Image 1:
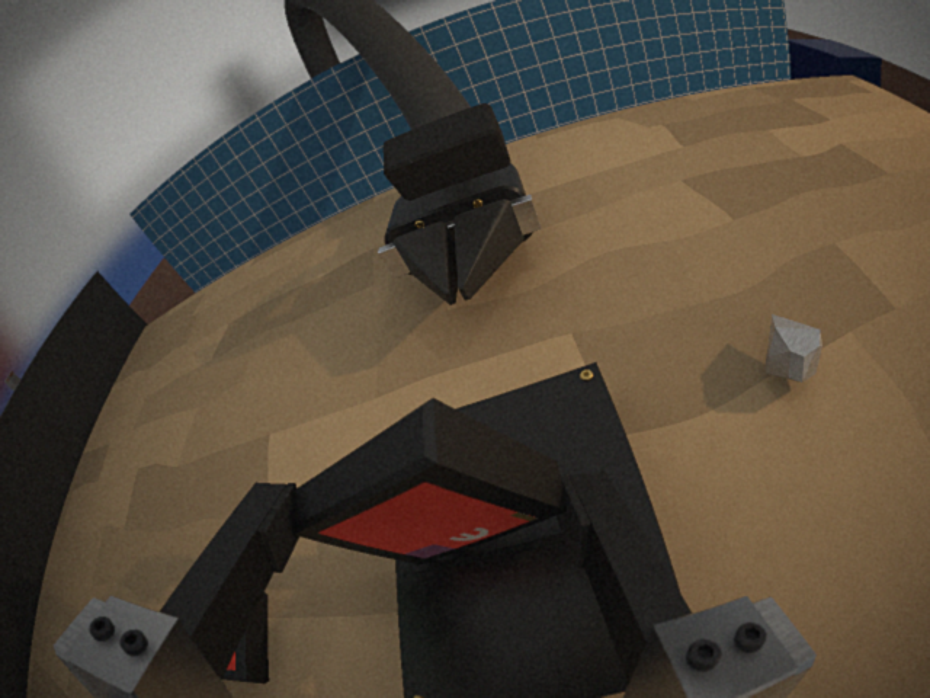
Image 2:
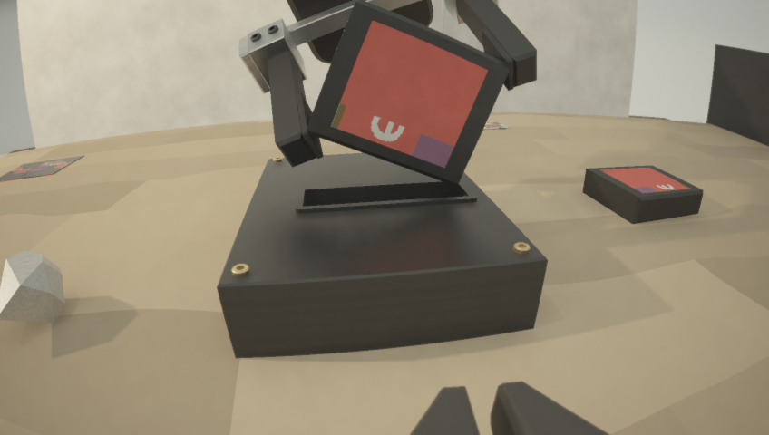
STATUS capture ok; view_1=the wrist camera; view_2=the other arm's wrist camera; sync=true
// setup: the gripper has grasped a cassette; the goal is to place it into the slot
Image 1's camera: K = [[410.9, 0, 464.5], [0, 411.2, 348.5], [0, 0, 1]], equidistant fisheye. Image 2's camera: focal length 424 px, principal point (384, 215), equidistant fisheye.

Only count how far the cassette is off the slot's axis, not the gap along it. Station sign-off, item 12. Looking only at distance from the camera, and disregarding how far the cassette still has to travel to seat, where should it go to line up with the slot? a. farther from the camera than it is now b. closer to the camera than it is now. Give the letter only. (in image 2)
b
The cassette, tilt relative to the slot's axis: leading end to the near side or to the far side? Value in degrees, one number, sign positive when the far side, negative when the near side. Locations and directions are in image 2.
-3
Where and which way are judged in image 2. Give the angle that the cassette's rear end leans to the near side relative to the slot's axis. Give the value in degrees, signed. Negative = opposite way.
-3
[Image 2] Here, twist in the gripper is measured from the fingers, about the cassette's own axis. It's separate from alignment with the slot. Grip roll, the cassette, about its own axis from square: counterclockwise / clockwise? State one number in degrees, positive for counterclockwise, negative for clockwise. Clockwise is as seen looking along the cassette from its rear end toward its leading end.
+4
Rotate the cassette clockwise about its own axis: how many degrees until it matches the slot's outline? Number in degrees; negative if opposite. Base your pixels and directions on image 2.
-1
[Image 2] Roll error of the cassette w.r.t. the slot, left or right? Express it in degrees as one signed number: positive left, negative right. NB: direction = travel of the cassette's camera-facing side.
+1
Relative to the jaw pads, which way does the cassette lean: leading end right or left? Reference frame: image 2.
Left
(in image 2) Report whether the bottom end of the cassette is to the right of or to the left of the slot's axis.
Left
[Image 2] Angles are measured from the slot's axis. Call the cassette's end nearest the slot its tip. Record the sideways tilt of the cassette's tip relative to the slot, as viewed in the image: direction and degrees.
Left, 22°
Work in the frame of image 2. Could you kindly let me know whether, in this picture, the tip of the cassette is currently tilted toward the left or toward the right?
The tip is tilted toward the left.
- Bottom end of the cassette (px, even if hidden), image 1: (484, 521)
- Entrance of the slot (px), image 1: (494, 525)
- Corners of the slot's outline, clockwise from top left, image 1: (412, 521), (575, 478), (588, 524), (415, 565)
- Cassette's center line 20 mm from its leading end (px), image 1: (432, 506)
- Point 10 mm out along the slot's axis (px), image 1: (484, 515)
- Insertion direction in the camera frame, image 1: [0.35, 0.63, 0.69]
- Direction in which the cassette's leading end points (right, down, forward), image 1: [0.69, 0.46, 0.57]
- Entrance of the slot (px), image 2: (384, 192)
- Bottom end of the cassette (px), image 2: (381, 155)
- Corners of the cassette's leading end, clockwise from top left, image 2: (311, 127), (444, 175), (451, 185), (309, 134)
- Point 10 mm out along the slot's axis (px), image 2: (384, 164)
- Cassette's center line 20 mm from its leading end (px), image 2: (403, 101)
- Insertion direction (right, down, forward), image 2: [0.01, 0.91, 0.40]
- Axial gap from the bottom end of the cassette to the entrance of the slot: 12.5 mm
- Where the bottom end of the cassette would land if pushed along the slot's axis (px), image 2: (382, 190)
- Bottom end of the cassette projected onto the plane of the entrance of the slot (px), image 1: (497, 532)
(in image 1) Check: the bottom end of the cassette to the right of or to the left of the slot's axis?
Right
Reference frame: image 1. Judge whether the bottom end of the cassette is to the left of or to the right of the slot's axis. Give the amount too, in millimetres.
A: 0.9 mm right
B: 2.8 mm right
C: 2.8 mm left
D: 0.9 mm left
A
